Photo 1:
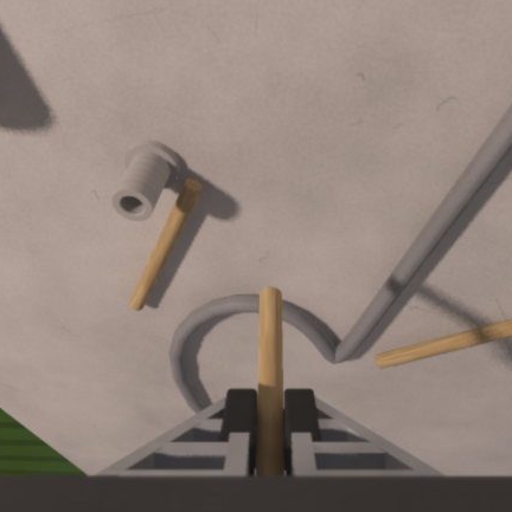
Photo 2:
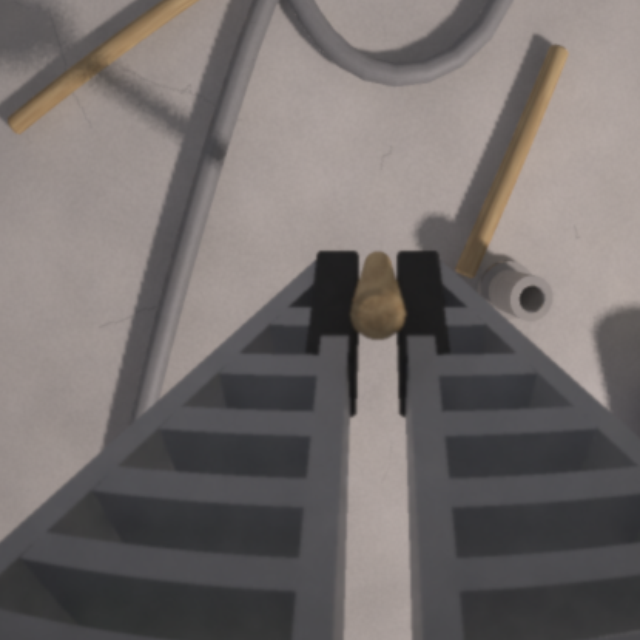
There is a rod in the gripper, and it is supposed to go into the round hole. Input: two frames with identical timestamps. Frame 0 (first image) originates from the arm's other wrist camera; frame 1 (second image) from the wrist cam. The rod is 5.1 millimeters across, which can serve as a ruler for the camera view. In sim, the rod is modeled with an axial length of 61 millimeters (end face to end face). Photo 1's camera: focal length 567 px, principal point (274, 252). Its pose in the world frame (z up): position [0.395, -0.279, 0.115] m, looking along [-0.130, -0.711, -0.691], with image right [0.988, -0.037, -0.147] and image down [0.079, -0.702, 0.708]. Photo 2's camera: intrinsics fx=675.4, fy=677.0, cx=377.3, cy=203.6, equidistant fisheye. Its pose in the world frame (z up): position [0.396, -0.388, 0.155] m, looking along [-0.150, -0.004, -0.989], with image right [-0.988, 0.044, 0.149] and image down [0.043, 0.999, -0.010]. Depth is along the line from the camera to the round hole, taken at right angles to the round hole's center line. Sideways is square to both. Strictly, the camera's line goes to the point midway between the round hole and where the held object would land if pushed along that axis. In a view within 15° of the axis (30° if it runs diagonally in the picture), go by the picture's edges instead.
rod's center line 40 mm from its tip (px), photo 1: (270, 461)
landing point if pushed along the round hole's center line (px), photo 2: (367, 259)
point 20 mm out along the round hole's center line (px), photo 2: (570, 311)
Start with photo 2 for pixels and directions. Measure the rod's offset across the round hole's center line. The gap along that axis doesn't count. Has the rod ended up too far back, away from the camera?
No
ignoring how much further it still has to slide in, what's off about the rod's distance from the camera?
it's too close
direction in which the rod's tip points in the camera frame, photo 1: [0.00, -0.72, 0.70]
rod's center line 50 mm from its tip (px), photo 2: (377, 300)
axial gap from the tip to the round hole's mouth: 14.1 mm
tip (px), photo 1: (270, 292)
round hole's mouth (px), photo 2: (531, 298)
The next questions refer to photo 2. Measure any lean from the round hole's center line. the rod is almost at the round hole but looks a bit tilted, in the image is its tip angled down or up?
its tip is angled up.
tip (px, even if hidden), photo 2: (377, 264)
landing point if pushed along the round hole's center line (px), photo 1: (279, 248)
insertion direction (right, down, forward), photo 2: [-0.15, 0.01, 0.99]
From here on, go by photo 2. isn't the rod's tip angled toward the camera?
no
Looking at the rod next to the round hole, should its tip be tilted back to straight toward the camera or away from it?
Its tip should be tilted back toward the camera.
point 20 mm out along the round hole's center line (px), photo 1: (102, 265)
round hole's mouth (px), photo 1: (132, 206)
